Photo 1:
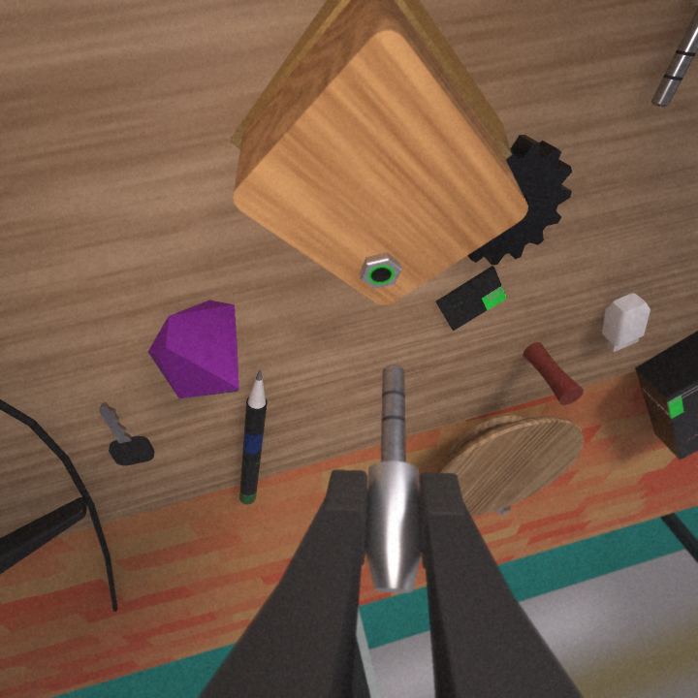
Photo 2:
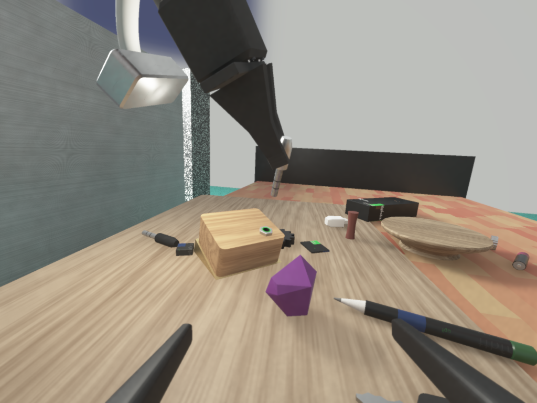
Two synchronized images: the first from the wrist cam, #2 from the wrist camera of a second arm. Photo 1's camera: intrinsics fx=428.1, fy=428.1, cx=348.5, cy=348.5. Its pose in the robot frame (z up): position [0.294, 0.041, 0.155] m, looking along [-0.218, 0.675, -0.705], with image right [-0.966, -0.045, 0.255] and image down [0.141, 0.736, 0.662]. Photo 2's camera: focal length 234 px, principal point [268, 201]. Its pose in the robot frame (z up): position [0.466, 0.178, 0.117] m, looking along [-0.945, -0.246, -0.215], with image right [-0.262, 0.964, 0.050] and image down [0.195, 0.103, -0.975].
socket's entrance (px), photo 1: [381, 275]
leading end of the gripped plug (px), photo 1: [393, 368]
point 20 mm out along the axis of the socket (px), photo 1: [387, 320]
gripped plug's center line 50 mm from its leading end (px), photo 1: [393, 558]
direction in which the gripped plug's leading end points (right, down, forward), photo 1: [0.06, -0.82, 0.57]
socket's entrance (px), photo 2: [266, 229]
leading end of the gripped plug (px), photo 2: [273, 195]
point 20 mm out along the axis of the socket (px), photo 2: [270, 212]
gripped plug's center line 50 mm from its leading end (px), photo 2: [285, 144]
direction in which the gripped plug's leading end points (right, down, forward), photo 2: [-0.18, 0.83, 0.53]
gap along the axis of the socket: 38.3 mm
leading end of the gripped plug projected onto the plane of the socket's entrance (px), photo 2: [265, 229]
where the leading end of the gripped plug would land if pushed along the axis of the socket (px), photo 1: [379, 274]

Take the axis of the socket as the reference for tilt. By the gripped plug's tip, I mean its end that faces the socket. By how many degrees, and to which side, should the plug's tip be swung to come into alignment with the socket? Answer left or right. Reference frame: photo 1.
7 degrees, left

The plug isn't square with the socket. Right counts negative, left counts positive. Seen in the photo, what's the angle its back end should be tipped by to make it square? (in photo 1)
-7°

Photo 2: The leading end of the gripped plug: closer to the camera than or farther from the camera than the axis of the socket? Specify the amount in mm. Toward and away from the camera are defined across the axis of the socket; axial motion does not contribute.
closer, 0.5 mm
